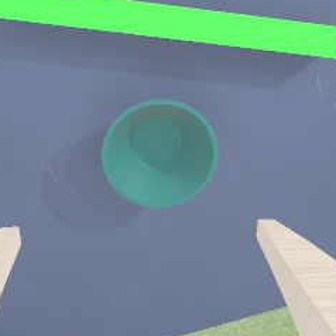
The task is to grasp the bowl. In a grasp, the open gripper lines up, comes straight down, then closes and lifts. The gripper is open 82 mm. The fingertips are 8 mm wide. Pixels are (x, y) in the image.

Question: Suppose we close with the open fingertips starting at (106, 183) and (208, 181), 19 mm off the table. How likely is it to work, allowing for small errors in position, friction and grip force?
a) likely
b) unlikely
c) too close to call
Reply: c
